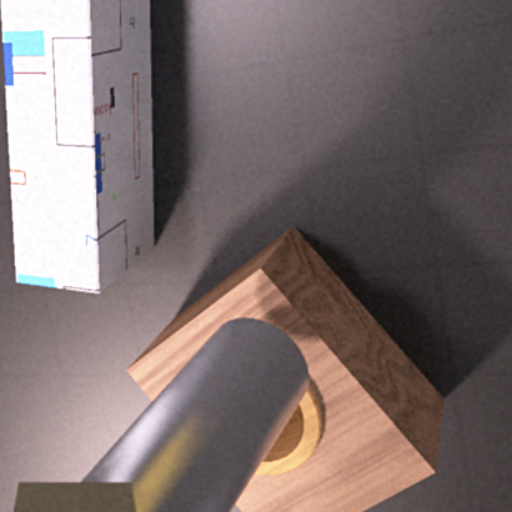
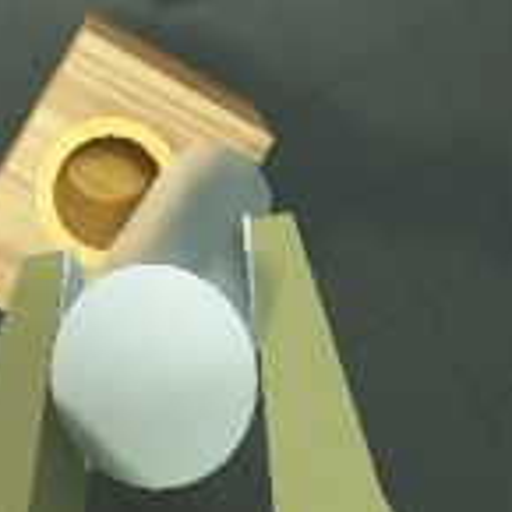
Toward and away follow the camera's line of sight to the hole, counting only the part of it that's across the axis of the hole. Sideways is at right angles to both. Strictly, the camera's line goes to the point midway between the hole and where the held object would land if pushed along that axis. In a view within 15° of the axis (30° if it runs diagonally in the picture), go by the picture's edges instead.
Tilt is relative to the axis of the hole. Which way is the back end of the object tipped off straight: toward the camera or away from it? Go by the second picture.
The back end is tipped toward the camera.
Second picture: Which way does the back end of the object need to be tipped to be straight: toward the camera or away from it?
The back end needs to be tipped away from the camera.
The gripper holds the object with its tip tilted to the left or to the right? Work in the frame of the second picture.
The tip is tilted to the right.
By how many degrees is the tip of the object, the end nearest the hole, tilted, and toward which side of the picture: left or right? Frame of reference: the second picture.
8° to the right
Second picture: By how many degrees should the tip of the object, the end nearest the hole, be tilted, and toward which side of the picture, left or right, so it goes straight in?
8° to the left
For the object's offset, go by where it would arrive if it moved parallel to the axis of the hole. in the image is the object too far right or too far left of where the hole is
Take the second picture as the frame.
too far right
